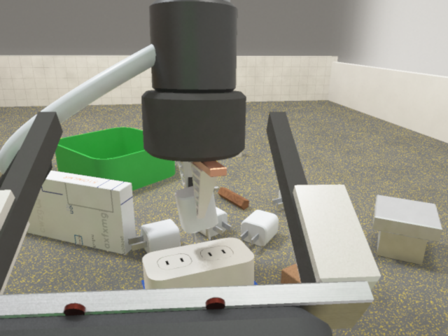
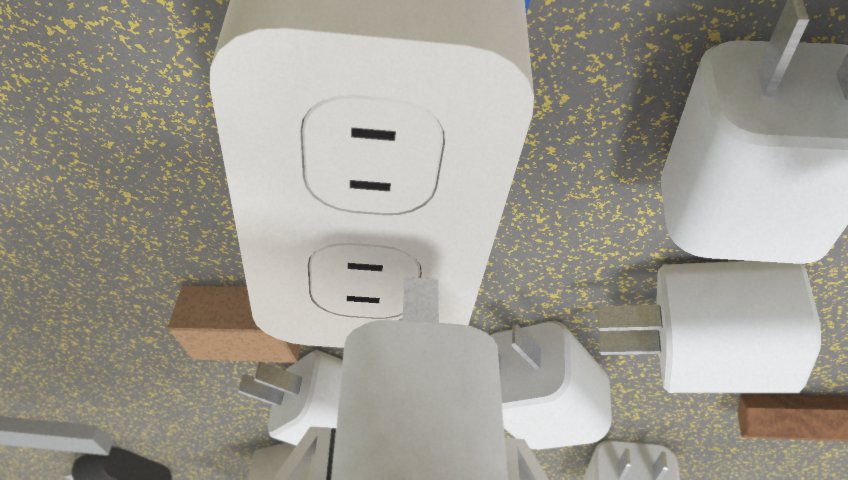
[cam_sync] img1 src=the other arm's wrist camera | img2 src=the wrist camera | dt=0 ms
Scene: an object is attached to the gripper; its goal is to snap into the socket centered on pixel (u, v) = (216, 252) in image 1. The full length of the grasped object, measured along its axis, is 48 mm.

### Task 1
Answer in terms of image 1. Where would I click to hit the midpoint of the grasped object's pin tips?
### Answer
(202, 240)

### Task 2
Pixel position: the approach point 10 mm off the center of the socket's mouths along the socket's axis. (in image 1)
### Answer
(216, 242)

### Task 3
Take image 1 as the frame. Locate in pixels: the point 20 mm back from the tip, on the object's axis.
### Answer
(198, 220)

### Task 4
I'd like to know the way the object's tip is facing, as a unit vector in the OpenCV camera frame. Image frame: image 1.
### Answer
[0.14, 0.94, 0.30]

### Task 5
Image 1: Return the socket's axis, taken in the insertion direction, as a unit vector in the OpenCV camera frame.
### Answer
[0.02, 0.96, 0.27]

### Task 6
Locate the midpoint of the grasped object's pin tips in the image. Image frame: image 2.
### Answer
(417, 300)

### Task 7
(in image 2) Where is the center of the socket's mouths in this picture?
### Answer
(364, 283)

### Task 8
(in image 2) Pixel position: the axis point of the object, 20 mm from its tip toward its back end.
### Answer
(416, 391)

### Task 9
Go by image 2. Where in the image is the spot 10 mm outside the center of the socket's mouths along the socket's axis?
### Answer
(360, 326)

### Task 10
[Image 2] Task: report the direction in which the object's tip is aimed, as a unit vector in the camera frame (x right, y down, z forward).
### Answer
[0.00, -0.73, 0.69]

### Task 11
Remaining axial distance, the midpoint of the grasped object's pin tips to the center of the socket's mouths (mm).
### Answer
9 mm

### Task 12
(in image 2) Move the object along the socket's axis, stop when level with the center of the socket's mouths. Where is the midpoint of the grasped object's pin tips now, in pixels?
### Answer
(418, 261)

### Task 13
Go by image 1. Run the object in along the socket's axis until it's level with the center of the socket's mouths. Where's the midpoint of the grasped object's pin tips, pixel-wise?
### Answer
(202, 249)

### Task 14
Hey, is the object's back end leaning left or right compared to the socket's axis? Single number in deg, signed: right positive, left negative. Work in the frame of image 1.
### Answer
-7

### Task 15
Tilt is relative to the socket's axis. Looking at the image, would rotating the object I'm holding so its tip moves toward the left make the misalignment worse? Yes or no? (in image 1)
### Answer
No

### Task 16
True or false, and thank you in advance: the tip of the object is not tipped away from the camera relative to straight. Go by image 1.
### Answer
False

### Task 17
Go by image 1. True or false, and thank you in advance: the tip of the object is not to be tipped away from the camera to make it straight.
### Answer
True

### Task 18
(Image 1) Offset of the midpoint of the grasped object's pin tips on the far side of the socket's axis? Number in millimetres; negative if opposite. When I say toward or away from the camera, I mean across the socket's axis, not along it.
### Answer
+7

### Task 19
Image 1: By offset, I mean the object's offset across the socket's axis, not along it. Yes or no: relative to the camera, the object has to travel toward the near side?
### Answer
Yes

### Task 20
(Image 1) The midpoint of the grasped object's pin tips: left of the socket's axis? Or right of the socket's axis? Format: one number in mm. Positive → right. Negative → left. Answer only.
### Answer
-13
